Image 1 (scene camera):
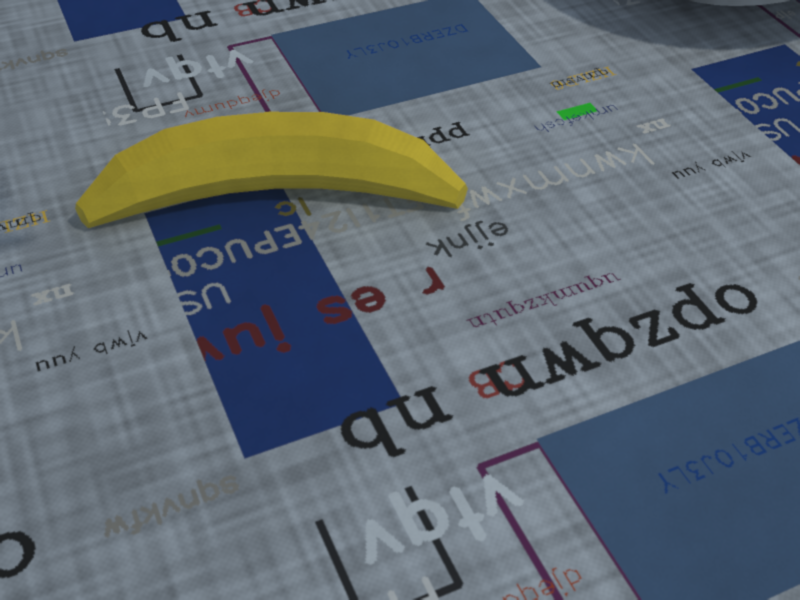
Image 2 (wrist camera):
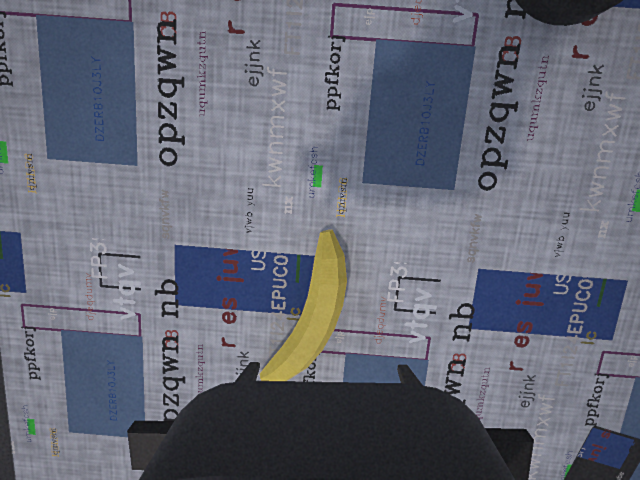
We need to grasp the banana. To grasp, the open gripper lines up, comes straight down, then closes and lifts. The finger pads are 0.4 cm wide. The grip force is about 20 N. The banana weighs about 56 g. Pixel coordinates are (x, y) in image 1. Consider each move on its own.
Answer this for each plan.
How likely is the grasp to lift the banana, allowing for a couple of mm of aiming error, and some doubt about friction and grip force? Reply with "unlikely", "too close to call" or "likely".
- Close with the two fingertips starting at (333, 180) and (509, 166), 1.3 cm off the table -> unlikely
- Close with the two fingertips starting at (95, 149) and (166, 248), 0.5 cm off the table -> likely
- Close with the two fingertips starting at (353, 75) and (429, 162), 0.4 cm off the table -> unlikely
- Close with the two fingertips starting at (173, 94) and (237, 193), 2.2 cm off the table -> too close to call
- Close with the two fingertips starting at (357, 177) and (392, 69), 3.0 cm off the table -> unlikely
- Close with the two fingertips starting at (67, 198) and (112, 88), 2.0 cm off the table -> unlikely
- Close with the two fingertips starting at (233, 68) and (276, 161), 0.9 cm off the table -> unlikely
